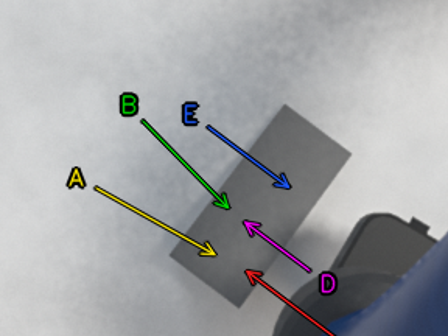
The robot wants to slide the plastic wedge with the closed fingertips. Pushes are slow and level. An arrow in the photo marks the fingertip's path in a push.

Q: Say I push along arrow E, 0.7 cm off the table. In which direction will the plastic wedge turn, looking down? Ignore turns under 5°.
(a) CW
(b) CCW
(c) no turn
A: a
